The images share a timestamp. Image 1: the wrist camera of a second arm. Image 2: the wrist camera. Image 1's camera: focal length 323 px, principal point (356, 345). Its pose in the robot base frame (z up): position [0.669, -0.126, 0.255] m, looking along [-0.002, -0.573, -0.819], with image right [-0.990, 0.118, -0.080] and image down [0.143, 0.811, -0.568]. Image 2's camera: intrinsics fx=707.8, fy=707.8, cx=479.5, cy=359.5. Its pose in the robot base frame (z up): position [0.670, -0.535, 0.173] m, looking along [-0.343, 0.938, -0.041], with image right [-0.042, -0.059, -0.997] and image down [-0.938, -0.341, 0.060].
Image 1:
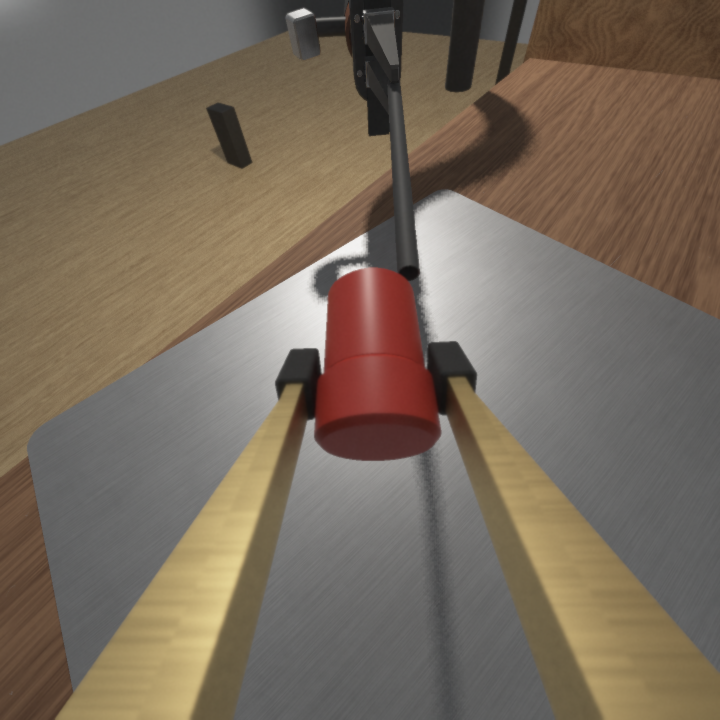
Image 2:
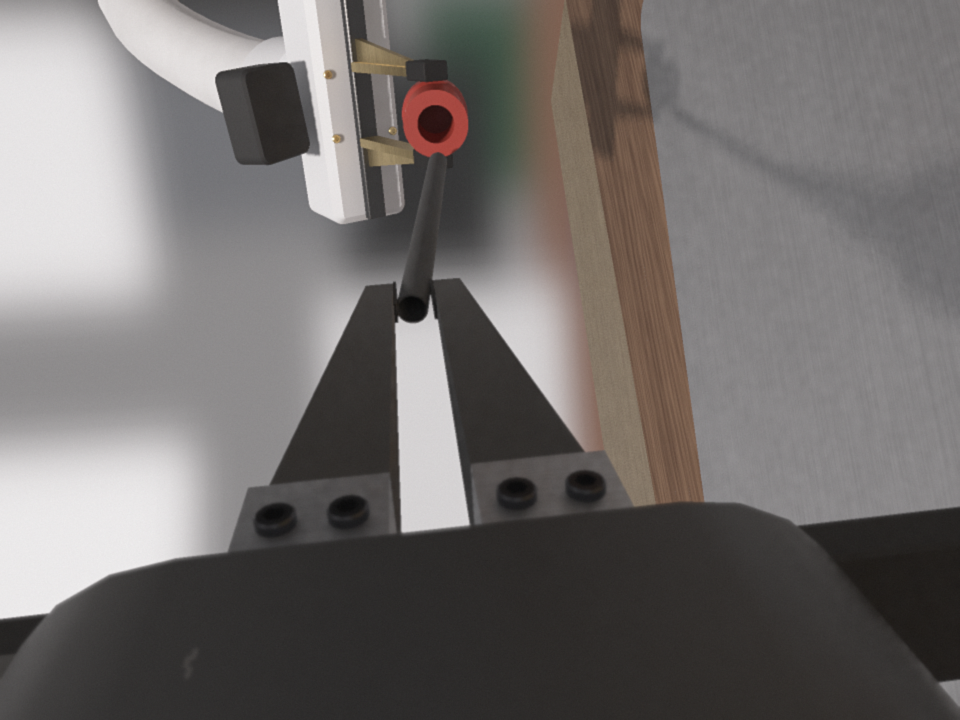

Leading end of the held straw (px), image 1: (408, 273)
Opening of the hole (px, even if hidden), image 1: (370, 300)
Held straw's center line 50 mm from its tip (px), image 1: (402, 189)
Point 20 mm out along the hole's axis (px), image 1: (368, 261)
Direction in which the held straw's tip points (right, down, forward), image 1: [-0.03, 0.85, -0.52]
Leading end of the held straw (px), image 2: (438, 161)
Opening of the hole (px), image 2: (435, 124)
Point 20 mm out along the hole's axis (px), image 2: (436, 131)
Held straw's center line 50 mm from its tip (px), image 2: (432, 192)
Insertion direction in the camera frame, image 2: [-0.07, -0.44, 0.90]
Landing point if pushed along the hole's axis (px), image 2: (437, 156)
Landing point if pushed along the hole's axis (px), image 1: (412, 297)

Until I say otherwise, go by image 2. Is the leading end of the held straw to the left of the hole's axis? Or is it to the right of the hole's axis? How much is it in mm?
Right, 0.4 mm

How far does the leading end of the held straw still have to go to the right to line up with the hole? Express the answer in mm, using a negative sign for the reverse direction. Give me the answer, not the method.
-0.4

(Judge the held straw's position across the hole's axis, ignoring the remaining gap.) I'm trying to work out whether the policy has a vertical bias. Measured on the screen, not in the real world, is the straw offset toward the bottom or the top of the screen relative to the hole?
Bottom

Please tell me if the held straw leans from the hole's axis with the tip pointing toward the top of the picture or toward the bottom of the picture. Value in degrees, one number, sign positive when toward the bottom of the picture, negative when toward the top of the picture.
-2

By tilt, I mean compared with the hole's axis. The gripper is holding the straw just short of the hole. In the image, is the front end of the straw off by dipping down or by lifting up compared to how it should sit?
up

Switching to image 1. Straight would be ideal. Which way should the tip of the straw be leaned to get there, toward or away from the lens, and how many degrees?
Toward the lens, 3°

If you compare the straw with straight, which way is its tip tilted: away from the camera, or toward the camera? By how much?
Away from the camera, 3 degrees

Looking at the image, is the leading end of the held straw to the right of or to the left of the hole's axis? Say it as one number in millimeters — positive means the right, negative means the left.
14.0

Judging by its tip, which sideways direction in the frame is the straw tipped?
Left
